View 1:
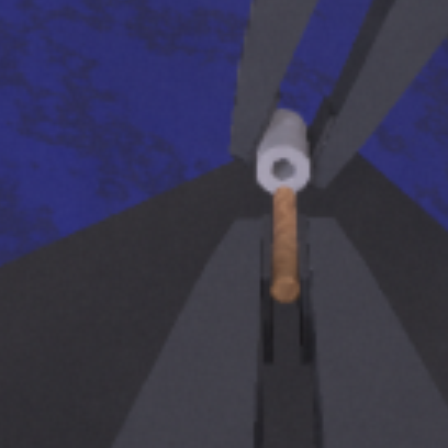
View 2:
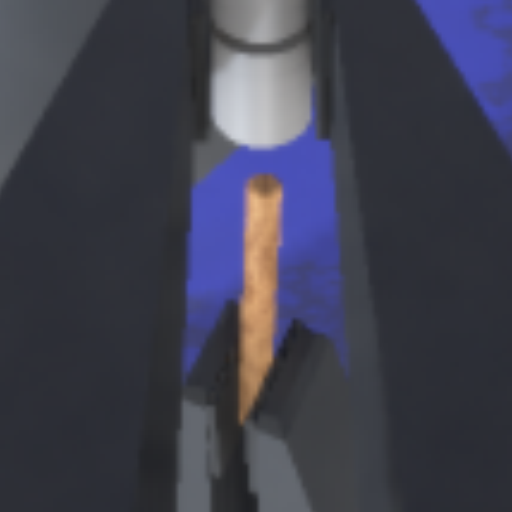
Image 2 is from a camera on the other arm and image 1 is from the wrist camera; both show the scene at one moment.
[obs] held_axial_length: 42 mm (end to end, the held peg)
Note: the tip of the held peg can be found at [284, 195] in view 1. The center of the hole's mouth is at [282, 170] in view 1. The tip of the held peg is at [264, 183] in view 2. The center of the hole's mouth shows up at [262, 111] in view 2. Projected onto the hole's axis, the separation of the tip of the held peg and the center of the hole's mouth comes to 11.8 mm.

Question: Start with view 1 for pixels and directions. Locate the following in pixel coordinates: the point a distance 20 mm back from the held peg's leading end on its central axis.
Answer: [284, 235]
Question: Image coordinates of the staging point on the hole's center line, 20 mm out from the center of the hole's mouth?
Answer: [283, 214]
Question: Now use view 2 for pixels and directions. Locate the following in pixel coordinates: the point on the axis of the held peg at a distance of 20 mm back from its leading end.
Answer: [259, 302]
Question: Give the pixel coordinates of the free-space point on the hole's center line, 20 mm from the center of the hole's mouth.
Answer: [263, 229]
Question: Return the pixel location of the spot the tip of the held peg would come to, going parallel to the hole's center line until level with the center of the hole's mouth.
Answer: [263, 111]
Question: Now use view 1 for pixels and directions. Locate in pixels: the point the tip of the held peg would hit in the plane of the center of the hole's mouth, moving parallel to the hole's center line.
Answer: [283, 171]
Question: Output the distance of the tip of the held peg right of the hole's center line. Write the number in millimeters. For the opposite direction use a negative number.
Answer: 0.2
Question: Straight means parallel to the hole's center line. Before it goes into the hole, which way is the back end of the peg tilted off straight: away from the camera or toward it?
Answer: The back end is tilted 6° toward the camera.
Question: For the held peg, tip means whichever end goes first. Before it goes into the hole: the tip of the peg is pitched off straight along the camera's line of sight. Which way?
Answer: Away from the lens
